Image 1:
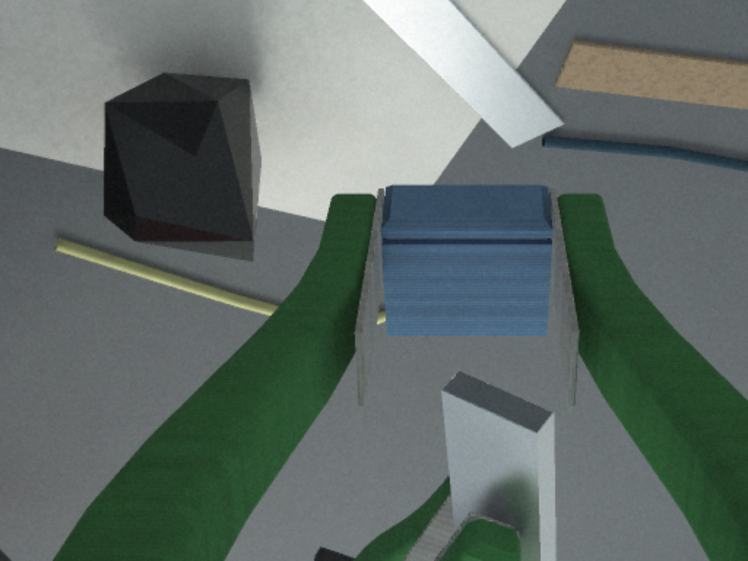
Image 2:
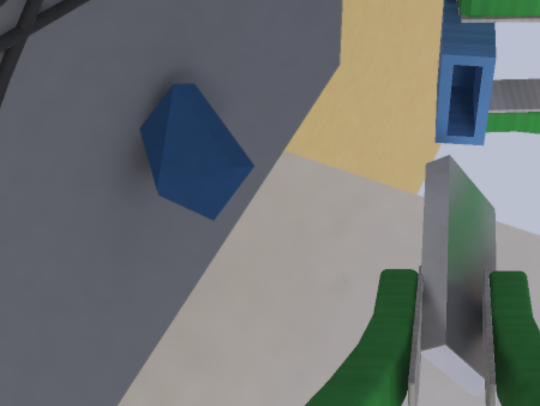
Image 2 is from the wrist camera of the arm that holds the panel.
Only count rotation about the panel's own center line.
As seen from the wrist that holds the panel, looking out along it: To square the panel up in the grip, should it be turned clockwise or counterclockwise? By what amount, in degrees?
clockwise, 30°
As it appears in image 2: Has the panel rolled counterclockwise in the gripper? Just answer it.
yes
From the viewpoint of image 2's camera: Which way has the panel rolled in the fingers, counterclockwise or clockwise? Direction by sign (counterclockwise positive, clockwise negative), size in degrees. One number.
30
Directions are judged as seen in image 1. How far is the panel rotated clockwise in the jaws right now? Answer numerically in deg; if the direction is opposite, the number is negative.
30
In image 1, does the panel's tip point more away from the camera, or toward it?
toward
